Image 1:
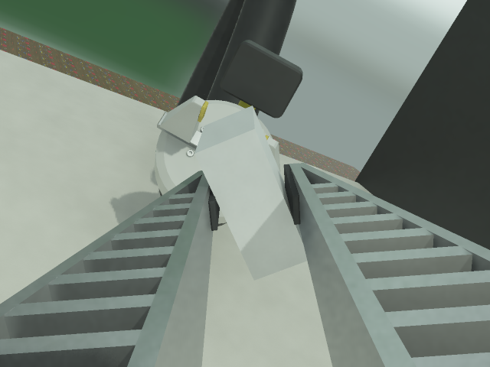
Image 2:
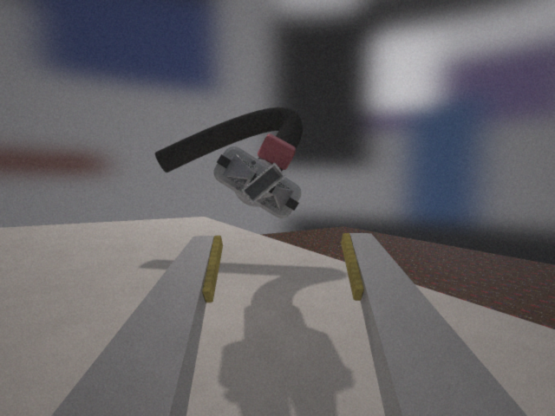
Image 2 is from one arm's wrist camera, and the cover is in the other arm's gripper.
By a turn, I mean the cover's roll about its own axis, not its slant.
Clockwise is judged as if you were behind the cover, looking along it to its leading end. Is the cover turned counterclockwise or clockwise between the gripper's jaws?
Counterclockwise
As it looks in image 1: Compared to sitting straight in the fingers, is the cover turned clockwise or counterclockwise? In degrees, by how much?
18 degrees counterclockwise
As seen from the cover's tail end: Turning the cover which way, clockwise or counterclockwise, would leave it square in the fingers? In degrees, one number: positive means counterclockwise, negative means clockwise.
-18
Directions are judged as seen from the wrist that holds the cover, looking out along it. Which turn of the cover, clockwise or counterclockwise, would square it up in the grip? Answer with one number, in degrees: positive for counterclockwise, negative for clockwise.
-18
